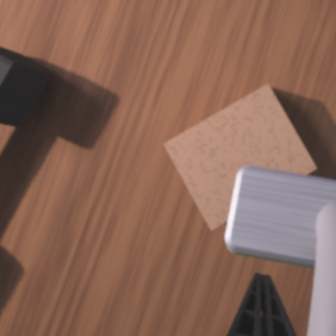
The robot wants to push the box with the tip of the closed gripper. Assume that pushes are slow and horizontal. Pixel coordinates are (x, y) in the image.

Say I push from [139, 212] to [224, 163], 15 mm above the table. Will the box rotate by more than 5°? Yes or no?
No
